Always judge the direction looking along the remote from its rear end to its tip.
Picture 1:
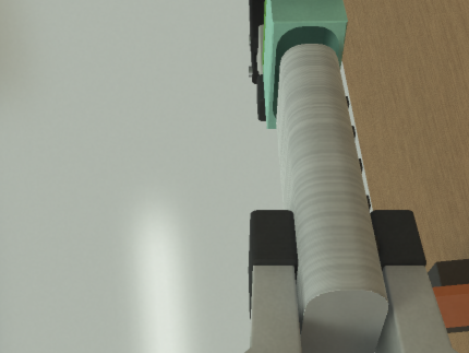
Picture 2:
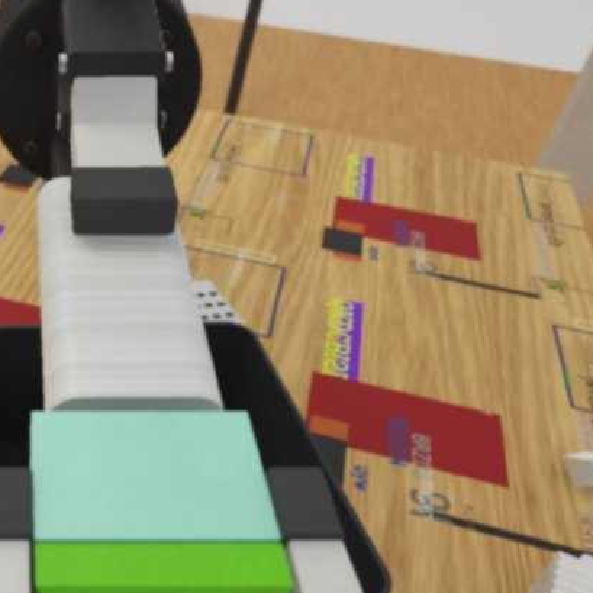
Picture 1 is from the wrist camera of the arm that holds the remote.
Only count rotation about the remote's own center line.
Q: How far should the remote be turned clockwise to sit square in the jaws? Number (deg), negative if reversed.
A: 0.0

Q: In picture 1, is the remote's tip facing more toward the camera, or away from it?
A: away
